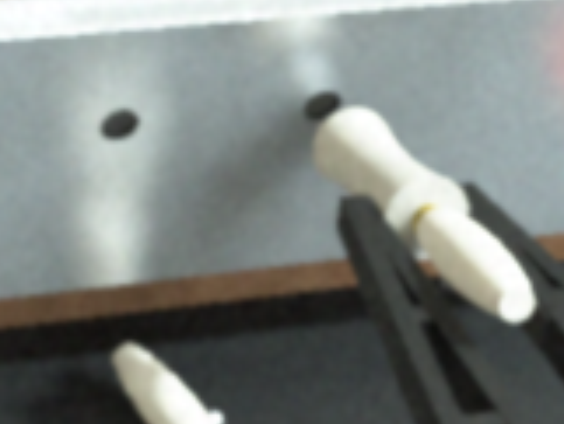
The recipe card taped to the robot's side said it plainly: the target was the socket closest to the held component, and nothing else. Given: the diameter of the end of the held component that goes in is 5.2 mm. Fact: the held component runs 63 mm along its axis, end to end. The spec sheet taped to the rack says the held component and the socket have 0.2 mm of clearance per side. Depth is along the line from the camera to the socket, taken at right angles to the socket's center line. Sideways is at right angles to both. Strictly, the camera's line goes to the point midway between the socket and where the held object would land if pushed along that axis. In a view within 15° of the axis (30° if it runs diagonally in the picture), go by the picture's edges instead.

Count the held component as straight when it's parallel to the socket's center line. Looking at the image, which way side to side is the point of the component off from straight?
Left
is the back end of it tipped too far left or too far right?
right
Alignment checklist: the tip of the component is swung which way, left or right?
left
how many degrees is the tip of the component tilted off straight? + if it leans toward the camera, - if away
-20°
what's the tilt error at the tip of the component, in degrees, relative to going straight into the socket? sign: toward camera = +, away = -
-20°
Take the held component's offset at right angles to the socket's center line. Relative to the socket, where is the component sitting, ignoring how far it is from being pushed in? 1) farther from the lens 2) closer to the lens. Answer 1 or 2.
1
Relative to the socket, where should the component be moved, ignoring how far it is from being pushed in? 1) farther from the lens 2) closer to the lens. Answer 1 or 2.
2
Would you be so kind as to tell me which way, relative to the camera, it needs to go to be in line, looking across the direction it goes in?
Toward the camera
